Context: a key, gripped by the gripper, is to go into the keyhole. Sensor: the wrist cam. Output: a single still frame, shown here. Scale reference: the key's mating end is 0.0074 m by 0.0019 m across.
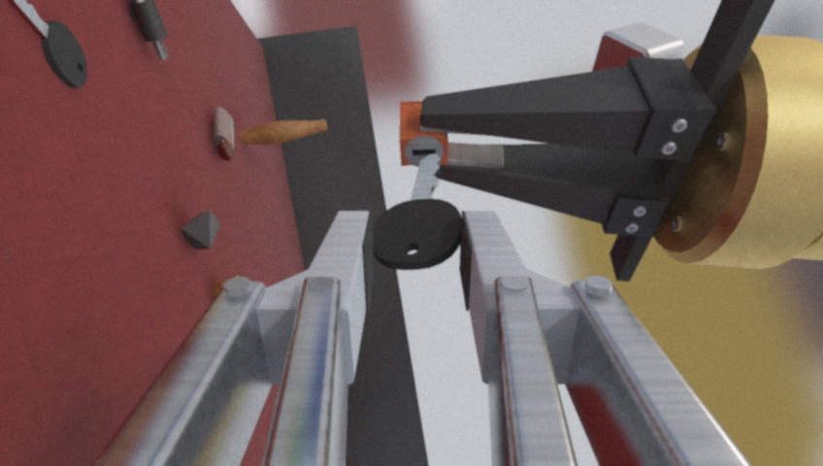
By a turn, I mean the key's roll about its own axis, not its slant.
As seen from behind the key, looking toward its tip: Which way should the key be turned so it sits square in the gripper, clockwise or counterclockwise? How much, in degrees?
Clockwise, 12°
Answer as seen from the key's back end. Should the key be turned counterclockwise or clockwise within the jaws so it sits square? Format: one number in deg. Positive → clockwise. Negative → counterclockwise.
12
